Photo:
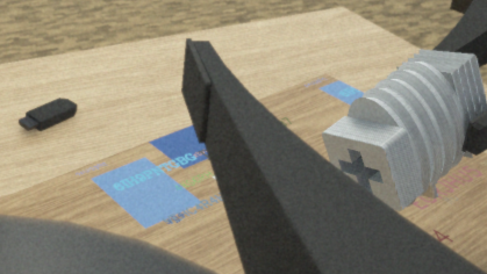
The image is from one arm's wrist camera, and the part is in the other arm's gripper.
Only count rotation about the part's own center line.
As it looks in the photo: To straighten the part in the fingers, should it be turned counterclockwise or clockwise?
Clockwise
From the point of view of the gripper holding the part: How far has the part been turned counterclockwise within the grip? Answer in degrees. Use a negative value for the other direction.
-20
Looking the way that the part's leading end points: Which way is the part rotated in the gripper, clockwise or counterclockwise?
Clockwise
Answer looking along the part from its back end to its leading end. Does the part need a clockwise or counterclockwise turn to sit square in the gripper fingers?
Counterclockwise
